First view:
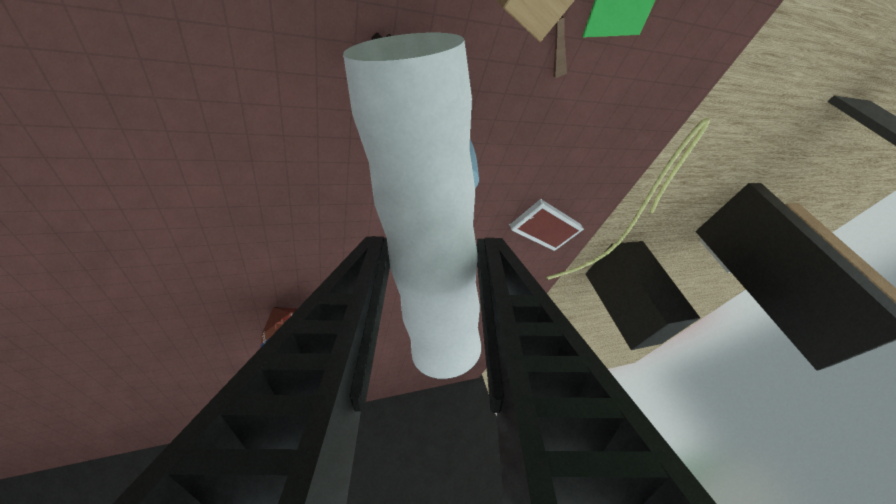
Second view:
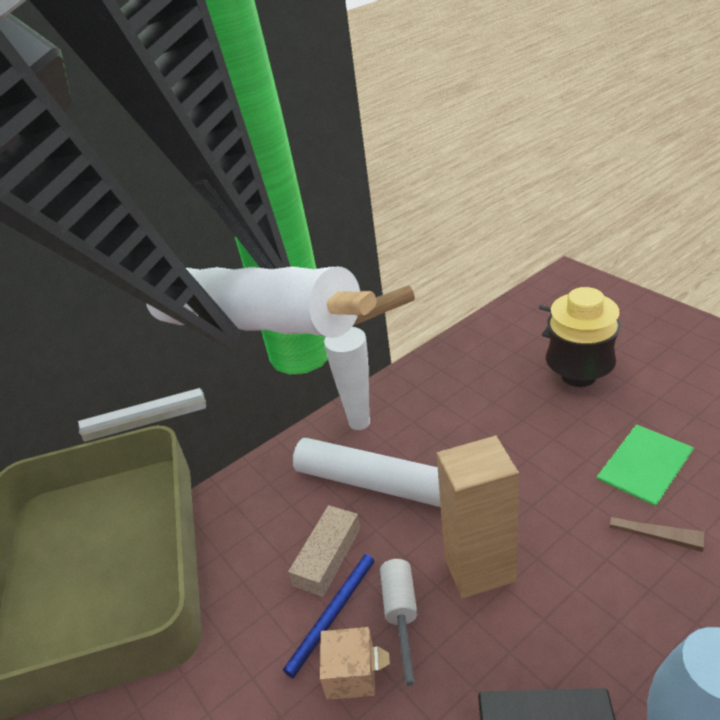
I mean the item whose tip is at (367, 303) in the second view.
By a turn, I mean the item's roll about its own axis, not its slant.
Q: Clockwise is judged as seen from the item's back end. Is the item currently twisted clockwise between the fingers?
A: no

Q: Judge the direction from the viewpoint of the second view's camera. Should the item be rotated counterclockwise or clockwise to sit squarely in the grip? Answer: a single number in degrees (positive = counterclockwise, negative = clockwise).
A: 17

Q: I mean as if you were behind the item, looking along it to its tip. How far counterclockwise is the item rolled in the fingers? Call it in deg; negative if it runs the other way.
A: 17

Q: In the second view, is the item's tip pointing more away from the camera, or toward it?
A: toward
